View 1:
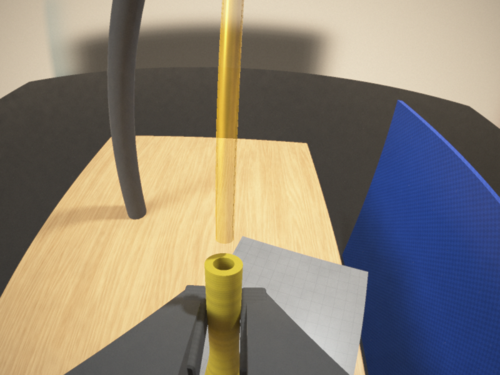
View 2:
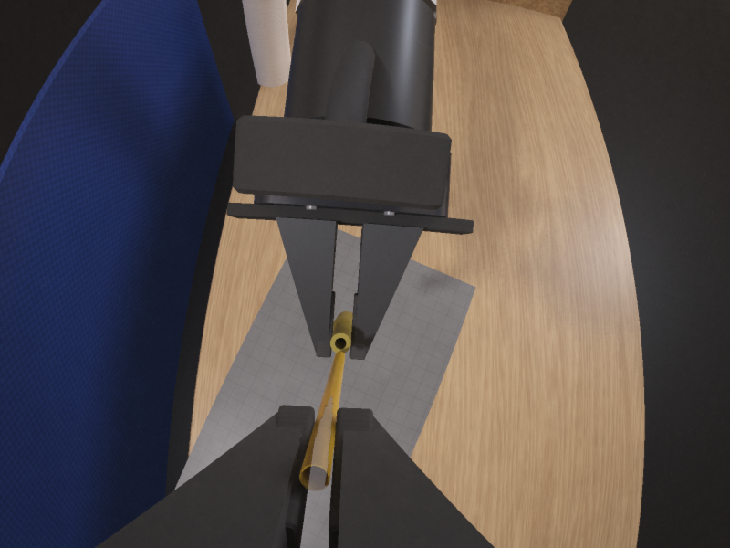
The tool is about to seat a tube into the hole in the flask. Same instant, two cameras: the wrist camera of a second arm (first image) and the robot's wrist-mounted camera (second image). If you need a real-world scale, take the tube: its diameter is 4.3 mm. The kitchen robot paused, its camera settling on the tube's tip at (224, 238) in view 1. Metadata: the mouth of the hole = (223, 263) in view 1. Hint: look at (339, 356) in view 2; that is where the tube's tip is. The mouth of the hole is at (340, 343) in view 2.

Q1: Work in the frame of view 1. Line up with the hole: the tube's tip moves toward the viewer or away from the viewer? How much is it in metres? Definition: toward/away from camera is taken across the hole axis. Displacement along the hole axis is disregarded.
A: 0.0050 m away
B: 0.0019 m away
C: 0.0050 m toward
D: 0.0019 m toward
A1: C

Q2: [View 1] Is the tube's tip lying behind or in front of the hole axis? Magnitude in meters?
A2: 0.0050 m behind
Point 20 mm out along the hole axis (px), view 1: (224, 180)
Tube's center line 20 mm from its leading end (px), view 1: (226, 156)
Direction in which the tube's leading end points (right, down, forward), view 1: [-0.05, 0.93, 0.36]
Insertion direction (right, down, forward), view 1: [-0.05, 0.93, 0.36]
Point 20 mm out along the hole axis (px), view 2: (339, 349)
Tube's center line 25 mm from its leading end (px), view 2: (337, 366)
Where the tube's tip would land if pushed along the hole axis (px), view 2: (340, 355)
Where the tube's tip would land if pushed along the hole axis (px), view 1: (224, 251)

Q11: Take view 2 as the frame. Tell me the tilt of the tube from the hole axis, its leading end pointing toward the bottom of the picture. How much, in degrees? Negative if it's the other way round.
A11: 0.0
